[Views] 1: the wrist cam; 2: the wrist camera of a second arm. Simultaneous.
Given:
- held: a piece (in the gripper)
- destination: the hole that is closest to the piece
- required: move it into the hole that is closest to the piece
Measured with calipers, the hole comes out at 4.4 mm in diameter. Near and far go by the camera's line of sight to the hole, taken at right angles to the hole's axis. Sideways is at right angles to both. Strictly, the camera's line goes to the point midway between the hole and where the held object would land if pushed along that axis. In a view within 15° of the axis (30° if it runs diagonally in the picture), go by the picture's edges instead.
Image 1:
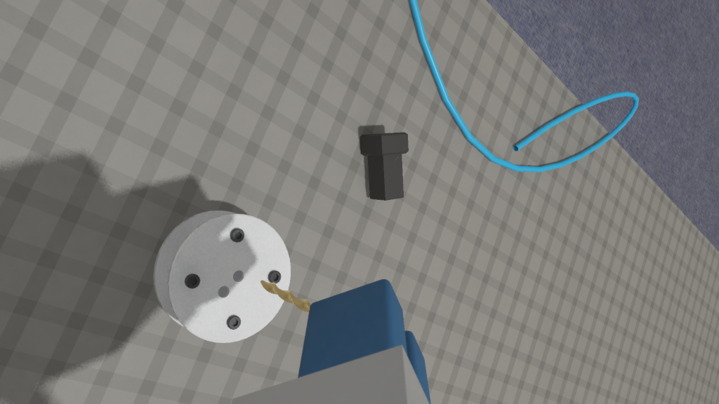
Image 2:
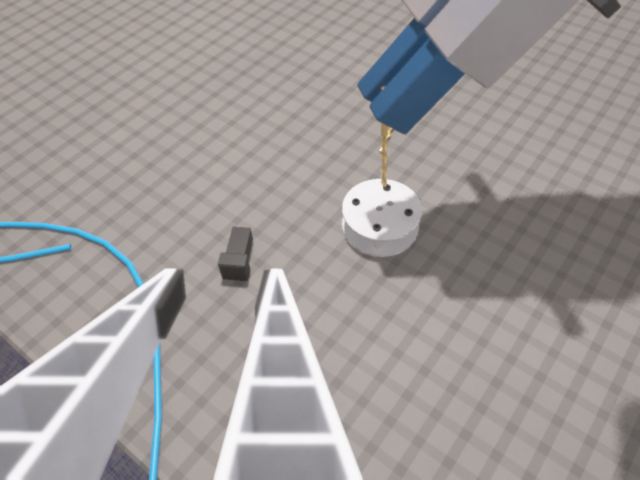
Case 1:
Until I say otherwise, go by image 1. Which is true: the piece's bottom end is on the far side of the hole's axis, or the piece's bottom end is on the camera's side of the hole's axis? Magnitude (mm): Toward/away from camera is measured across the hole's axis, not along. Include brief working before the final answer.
Image 1: leading end at (264, 283), hole at (238, 276)
Image 2: leading end at (383, 185), hole at (379, 208)
Let g be the gap along the axis, d the offset away from image 1's camera, and s the offset downward in image 1
s ≈ -0.9 mm
In image 1 it looks 8.7 mm out along the axis: 0.46 g + 0.89 d = 8.7
In image 2 it looks 1.2 mm across the axis (right is positive): -0.87 d + 0.5 s = 1.2
Solving: g = 22.6 mm, d = -1.9 mm
Answer: Camera's side, 1.9 mm

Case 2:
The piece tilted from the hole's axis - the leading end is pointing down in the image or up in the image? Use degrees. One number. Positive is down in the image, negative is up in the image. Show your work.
Leading end at (264, 283)
20 mm back along its center line: (298, 301)
If it were straight, that would be at (295, 295)
The difference has a component of 4.7 px down in the image
At about 3.32 px/mm, that's 4.7 / 3.32 = 1.4 mm
Its tail end leans asin(1.4 / 20) = 4° that way, so its leading end points up in the image
Answer: -4

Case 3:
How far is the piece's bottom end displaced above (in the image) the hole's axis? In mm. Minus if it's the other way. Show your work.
Leading end at (264, 283), hole at (238, 276)
Gap along the axis ≈ 22.8 mm
Pushed straight in, it lands at (235, 272)
Its miss has a component of 2.6 px up in the image
Scale that way ≈ 2.76 px/mm
Offset = 2.6 / 2.76 = 0.9 mm
Answer: 0.9

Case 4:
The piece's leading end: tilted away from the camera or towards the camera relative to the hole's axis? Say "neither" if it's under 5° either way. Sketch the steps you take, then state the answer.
If it were straight, the piece would be seen about 30° from end-on
It's seen about 37° from end-on
Its tail end leans 37 - 30 = 7° away from the camera, so its leading end points towards the camera
Answer: Towards
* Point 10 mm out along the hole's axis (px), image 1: (250, 281)
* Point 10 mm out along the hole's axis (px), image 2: (380, 197)
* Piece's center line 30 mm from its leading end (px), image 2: (384, 142)
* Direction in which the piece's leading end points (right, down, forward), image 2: [0.07, 0.69, 0.72]
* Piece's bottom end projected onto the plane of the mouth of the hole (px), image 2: (381, 210)

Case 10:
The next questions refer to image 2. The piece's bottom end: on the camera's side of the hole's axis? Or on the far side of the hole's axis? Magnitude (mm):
Camera's side, 1.8 mm
